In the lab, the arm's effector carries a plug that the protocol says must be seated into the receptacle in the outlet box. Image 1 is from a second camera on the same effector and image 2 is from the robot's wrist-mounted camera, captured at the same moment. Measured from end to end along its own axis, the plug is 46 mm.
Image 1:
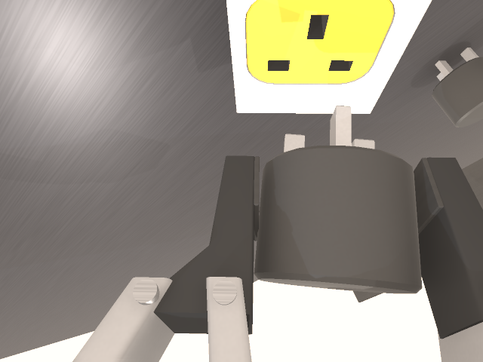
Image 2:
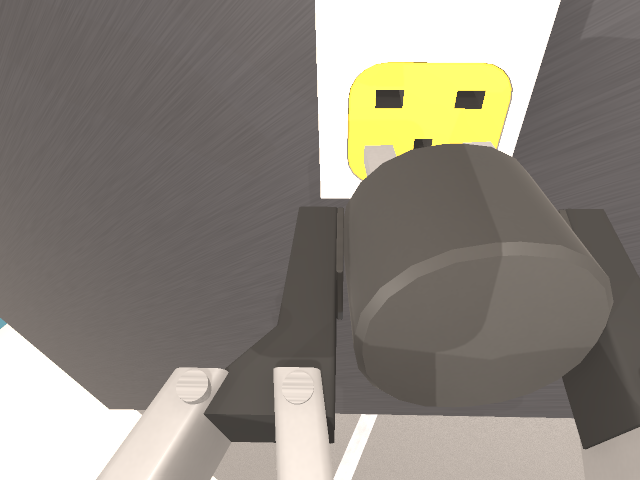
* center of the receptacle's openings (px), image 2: (424, 130)
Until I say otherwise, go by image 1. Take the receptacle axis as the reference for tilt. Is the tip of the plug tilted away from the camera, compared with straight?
No
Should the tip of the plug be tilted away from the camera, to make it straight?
Yes
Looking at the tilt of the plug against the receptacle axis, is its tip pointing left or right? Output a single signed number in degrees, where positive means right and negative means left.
5
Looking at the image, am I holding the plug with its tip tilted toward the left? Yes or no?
No
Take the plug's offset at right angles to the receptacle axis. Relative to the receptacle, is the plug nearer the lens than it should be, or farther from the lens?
Farther
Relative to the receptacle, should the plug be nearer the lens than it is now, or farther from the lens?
Nearer
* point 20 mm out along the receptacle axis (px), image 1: (317, 95)
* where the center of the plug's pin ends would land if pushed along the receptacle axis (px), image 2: (408, 125)
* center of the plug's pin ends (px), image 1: (334, 125)
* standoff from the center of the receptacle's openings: 29.5 mm
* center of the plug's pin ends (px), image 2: (421, 186)
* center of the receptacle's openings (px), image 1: (313, 45)
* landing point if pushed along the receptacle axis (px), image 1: (327, 49)
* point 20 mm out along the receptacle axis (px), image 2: (434, 169)
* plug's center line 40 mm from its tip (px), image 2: (470, 313)
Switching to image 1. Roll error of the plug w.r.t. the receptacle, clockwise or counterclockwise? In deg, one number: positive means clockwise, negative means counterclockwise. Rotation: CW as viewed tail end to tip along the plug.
0
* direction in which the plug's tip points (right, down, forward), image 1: [0.09, -0.94, 0.33]
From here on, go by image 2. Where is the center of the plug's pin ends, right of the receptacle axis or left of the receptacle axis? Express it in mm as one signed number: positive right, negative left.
-4.1
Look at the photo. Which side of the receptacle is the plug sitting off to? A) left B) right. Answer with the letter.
A
